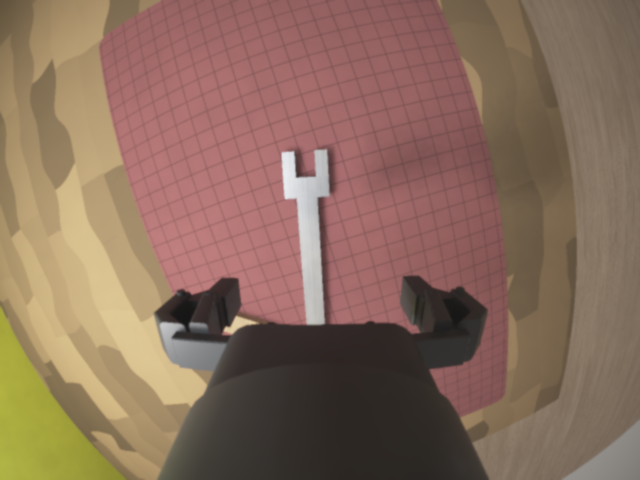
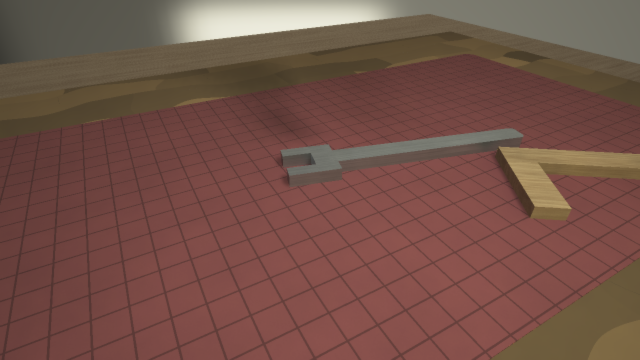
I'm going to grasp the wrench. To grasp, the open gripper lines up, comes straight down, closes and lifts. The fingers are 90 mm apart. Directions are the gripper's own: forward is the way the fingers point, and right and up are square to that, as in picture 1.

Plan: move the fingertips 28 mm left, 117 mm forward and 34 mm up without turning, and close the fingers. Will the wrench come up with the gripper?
No.

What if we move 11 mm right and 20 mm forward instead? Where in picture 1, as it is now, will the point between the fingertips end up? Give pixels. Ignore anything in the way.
(338, 278)

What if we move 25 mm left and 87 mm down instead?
(285, 403)
